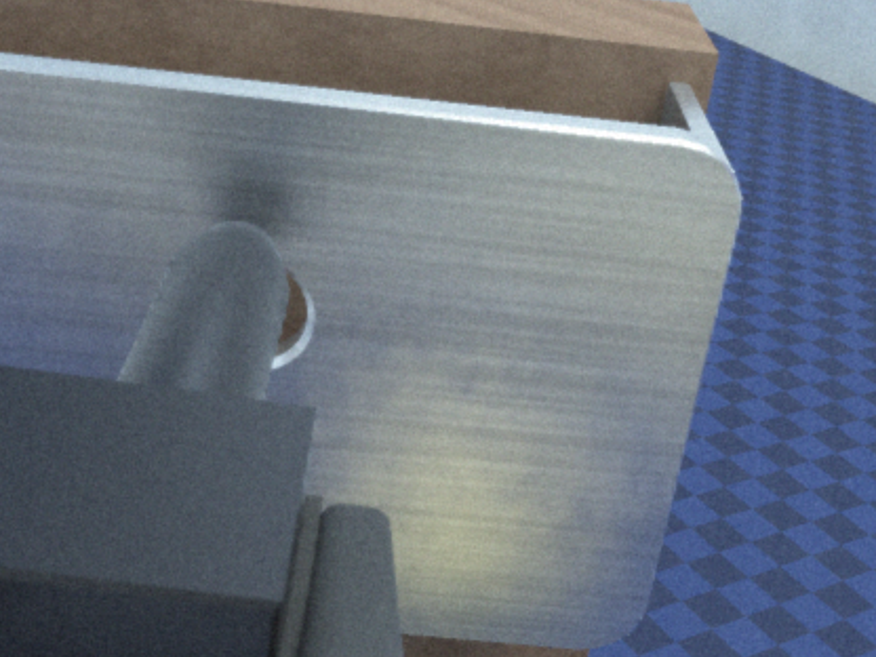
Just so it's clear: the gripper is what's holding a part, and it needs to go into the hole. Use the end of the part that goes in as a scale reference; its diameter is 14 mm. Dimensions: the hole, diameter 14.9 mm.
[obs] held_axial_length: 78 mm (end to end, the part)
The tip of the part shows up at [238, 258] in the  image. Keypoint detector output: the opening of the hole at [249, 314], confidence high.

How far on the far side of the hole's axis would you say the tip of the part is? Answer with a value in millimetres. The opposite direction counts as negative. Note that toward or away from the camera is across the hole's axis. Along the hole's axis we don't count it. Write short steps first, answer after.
Tip at [238, 258], hole at [249, 314]
Gap along the axis ≈ 7.9 mm
Pushed straight in, it lands at [247, 231]
Its miss has a component of 78.4 px towards the camera
Scale that way ≈ 7.06 px/mm
Offset = 78.4 / 7.06 = 11.1 mm
So: -11.1

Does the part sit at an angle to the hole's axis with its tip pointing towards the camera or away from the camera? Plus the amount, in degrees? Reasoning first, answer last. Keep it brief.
Tip at [238, 258]
50 mm back along its center line: [154, 498]
If it were straight, that would be at [156, 504]
The difference has a component of 5.1 px towards the camera
At about 9.38 px/mm, that's 5.1 / 9.38 = 0.5 mm
Its rear end leans asin(0.5 / 50) = 1° that way, so its tip points away from the camera
So: 1° away

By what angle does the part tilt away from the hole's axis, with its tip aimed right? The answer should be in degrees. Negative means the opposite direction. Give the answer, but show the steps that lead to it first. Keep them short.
Tip at [238, 258]
50 mm back along its center line: [154, 498]
If it were straight, that would be at [156, 504]
The difference has a component of 3.5 px left
At about 11.82 px/mm, that's 3.5 / 11.82 = 0.3 mm
Its rear end leans asin(0.3 / 50) = 0° that way
So: 0

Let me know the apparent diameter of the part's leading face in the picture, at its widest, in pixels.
82

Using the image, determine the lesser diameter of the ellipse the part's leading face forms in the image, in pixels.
73

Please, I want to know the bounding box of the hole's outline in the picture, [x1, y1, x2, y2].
[191, 262, 306, 364]

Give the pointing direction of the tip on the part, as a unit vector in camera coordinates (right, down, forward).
[0.01, -0.48, 0.88]

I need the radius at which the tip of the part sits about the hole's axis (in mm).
11.6
